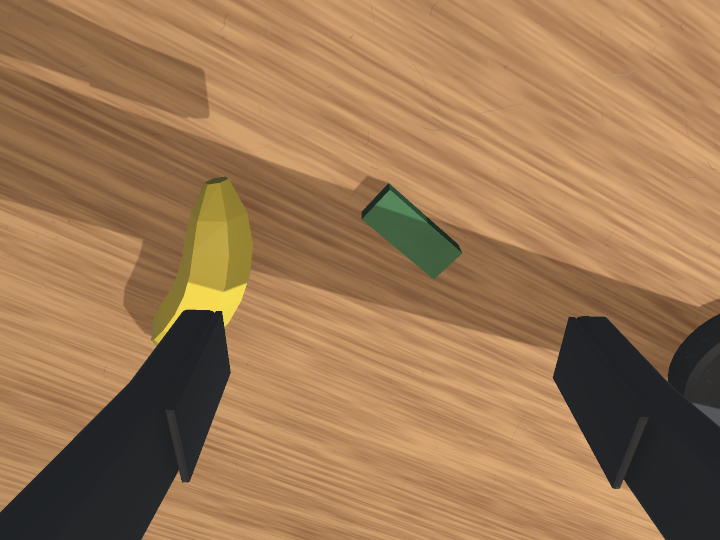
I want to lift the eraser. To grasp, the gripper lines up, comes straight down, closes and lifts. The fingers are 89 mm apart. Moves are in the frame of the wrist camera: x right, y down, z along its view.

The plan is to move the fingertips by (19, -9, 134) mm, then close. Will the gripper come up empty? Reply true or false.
true

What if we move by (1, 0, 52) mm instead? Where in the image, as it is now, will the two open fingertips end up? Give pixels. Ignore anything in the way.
(268, 321) and (503, 325)

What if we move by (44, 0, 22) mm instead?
(385, 331) and (667, 336)

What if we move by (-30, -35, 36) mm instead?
(168, 225) and (427, 229)

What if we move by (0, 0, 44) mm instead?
(261, 322) and (507, 326)
